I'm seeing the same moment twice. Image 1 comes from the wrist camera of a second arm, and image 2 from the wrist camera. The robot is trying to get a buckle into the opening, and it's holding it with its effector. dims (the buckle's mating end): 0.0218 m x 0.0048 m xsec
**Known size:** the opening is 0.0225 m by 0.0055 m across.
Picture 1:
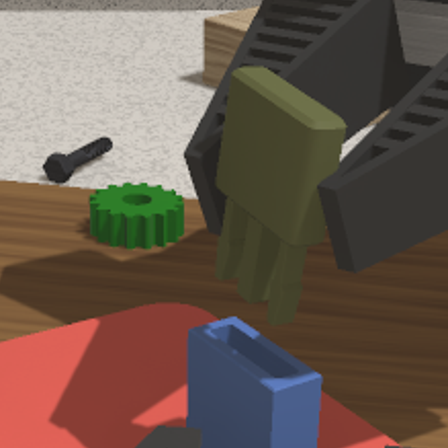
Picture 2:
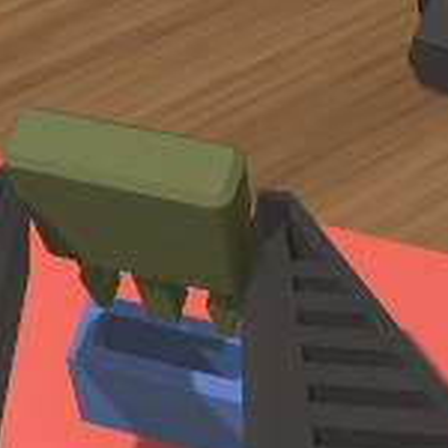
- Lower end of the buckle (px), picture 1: [253, 298]
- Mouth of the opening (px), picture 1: [253, 350]
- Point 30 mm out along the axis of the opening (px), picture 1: [260, 200]
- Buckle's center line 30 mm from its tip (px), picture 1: [279, 144]
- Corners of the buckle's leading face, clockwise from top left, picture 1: [214, 275], [235, 271], [294, 322], [272, 326]
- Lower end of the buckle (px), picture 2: [168, 306]
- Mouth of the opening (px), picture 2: [170, 345]
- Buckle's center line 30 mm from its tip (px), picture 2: [132, 194]
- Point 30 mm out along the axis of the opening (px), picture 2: [165, 241]
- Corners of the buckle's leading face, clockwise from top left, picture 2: [107, 275], [242, 306], [232, 338], [95, 306]
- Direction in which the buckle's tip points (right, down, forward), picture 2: [0.10, 0.53, 0.84]
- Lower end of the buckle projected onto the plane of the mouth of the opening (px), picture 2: [169, 341]
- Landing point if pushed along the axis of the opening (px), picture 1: [251, 352]
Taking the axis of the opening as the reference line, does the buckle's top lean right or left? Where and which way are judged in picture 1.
Right
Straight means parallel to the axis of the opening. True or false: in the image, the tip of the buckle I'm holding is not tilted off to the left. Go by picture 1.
False
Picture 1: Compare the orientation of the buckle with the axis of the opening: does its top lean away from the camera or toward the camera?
Toward
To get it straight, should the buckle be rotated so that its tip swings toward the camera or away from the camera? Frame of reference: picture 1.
Toward the camera
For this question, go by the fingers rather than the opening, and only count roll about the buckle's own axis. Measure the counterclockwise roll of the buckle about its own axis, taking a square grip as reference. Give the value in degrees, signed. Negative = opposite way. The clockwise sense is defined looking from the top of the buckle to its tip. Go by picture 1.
-14
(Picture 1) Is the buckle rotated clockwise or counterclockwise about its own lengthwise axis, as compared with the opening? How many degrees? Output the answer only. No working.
Clockwise, 2°
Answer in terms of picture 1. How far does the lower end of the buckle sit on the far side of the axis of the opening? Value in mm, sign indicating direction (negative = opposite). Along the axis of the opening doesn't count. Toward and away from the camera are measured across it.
-1
